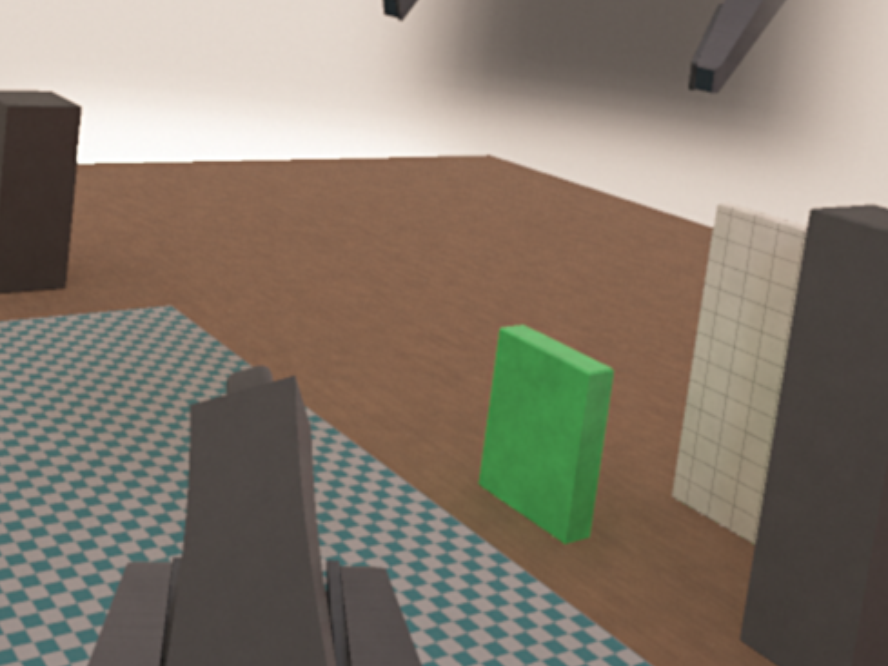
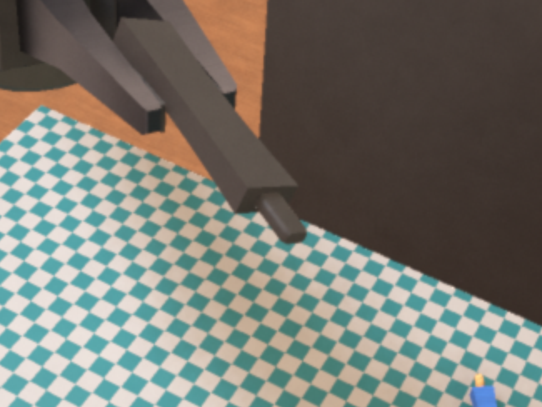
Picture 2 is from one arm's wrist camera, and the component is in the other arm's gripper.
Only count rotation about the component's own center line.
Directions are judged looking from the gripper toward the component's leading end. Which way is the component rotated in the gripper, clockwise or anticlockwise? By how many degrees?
Anticlockwise, 17 degrees
